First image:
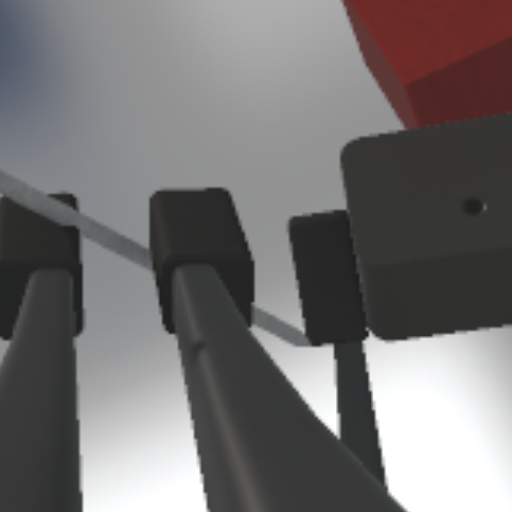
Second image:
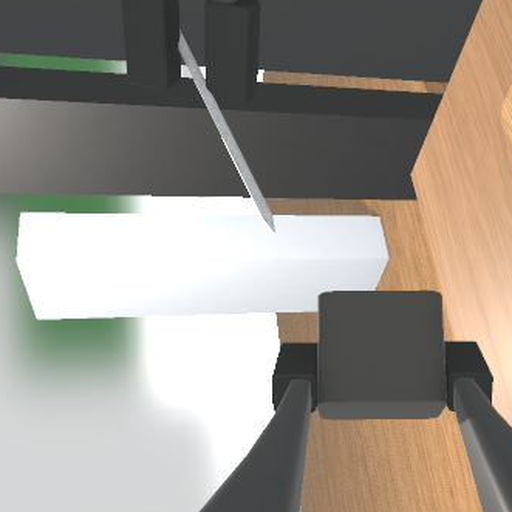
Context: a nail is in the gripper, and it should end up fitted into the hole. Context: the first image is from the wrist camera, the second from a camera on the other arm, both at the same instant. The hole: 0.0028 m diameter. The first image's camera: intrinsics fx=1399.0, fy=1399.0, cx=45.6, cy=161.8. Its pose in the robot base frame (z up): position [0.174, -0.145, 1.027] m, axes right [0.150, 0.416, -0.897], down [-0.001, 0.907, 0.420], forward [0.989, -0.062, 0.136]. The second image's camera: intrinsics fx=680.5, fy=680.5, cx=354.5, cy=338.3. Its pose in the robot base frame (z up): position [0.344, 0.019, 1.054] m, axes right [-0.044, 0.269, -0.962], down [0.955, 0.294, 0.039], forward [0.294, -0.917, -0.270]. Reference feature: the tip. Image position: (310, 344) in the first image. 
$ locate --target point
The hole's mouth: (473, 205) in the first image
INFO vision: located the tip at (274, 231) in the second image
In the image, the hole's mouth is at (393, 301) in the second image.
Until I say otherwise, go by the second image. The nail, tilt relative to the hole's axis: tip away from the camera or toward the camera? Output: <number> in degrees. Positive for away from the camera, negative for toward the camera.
3.2
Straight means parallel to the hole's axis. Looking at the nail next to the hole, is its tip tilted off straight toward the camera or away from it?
Its tip is tilted off away from the camera.
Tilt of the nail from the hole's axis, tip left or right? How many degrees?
right, 25.8°
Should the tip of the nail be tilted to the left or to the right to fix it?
The tip should be tilted to the left.
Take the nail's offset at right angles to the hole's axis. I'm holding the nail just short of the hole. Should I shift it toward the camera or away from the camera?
I should shift it away from the camera.
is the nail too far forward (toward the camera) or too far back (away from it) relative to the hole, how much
too far forward, 21.3 mm
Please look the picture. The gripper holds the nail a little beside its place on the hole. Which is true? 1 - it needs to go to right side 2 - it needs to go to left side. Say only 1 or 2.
1
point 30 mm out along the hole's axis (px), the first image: (470, 84)
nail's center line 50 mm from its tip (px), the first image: (73, 220)
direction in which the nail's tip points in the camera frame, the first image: [0.65, 0.36, 0.67]
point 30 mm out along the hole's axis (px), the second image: (390, 185)
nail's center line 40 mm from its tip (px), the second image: (197, 75)
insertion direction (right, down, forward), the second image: [0.01, 0.96, -0.28]
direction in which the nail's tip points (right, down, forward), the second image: [0.44, 0.88, -0.20]
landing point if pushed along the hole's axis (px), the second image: (273, 266)
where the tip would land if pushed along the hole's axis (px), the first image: (316, 368)
